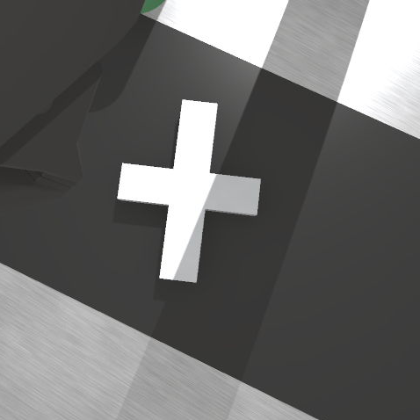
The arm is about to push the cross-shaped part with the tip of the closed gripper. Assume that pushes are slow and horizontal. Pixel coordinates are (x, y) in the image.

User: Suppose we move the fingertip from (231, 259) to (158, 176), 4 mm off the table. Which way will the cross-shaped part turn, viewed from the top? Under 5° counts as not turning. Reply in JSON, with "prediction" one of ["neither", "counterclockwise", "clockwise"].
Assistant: {"prediction": "clockwise"}
